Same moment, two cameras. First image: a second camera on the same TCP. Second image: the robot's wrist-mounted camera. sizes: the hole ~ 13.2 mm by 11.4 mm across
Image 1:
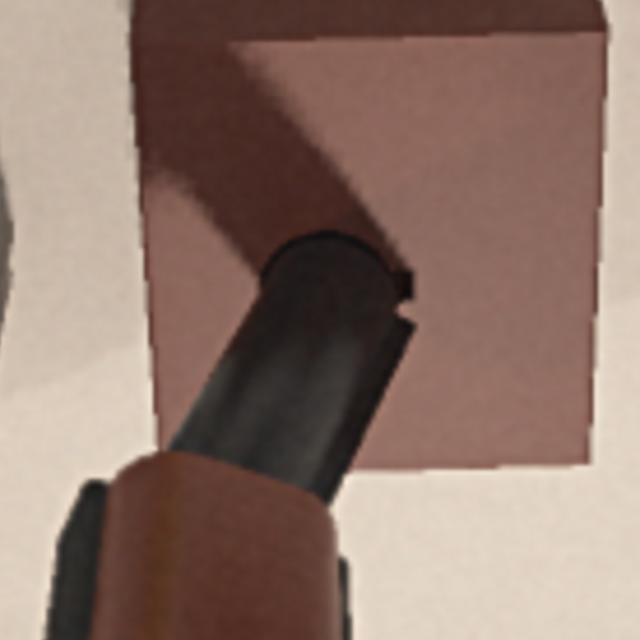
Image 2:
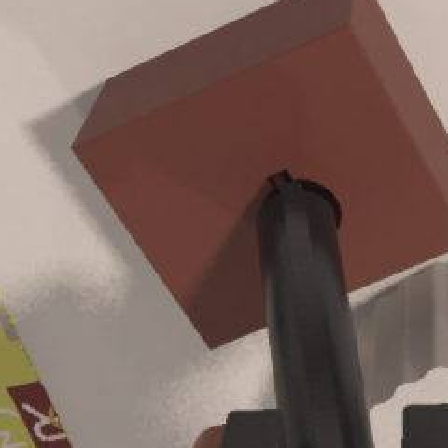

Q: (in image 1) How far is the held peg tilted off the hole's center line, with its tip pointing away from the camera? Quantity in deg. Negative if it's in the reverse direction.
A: -2
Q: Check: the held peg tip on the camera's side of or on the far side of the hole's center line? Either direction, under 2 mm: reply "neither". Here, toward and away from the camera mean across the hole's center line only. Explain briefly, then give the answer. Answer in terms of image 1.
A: Image 1: tip at [334, 295], hole at [325, 288]
Image 2: tip at [294, 219], hole at [301, 214]
Let g be the gap along the axis, d the offset away from image 1's camera, and s the offset to the right in image 1
s ≈ 0.7 mm
In image 1 it looks 0.6 mm out along the axis: 0.53 g + 0.85 d = 0.6
In image 2 it looks 0.8 mm out along the axis: 0.51 g - 0.52 d - 0.69 s = 0.8
Solving: g = 2.0 mm, d = -0.5 mm
Final answer: neither
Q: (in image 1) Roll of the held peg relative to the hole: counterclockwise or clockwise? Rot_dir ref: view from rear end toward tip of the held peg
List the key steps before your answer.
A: Across its tip, its midline runs from [266, 259] to [402, 331]
Matched to the hole, that would run from [261, 284] to [408, 306]
So it's rolled about 24° clockwise
Final answer: clockwise
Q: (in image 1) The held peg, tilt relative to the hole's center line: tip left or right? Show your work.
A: Tip at [334, 295]
20 mm back along its center line: [255, 439]
If it were straight, that would be at [340, 436]
The difference has a component of 84.8 px left
At about 13.28 px/mm, that's 84.8 / 13.28 = 6.4 mm
Its rear end leans asin(6.4 / 20) = 19° that way, so its tip points right
Final answer: right
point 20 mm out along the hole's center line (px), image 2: [288, 292]
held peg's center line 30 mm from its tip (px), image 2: [319, 391]
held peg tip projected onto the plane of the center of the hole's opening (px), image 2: [296, 212]
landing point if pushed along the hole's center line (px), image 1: [333, 283]
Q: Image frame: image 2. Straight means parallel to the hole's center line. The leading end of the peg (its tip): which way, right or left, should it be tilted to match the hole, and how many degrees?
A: Right, 13°
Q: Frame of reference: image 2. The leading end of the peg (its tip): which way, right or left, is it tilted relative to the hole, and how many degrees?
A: Left, 13°
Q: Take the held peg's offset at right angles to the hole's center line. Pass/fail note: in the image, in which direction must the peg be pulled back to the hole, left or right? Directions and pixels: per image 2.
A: Right
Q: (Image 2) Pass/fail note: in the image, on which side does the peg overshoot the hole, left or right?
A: Left
